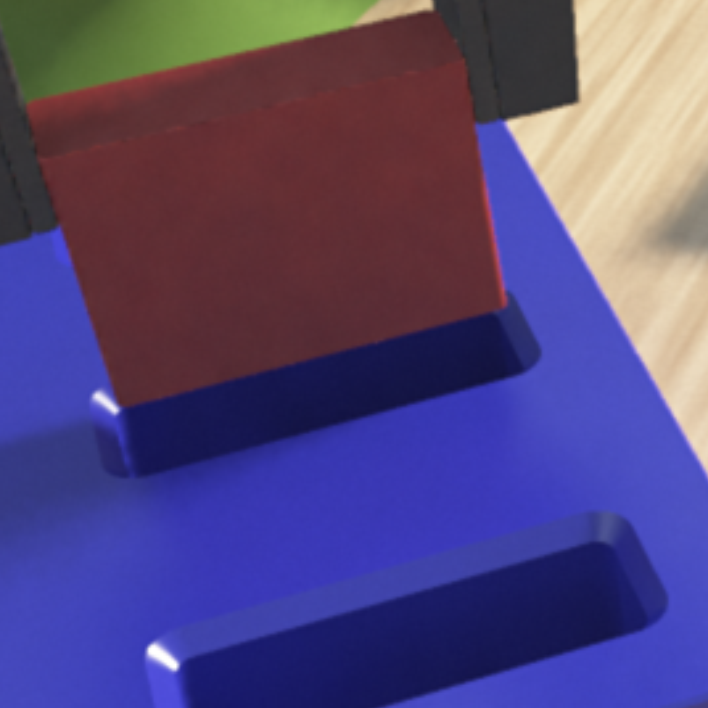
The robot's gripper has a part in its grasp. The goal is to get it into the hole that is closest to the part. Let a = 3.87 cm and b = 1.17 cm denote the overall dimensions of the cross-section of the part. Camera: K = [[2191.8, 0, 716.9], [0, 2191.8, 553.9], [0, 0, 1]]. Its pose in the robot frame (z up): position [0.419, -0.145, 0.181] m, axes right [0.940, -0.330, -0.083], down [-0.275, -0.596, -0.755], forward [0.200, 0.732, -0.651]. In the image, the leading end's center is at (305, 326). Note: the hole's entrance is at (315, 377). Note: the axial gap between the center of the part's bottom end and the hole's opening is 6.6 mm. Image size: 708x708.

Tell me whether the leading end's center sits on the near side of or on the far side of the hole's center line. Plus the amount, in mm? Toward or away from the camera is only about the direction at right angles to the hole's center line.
0.7 mm to the near side
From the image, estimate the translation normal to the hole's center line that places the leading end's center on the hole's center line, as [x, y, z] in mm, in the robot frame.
[-0.2, 0.7, 0.0]
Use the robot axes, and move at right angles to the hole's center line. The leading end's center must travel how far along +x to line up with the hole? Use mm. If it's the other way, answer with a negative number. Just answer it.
-0.2
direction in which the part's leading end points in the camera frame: [0.08, 0.76, 0.65]
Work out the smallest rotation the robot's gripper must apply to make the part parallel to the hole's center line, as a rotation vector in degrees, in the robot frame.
[0, 0, 0]
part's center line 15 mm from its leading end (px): (273, 195)
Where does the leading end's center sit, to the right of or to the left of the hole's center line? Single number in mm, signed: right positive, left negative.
0.3
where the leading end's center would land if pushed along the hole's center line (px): (319, 380)
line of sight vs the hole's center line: 56°
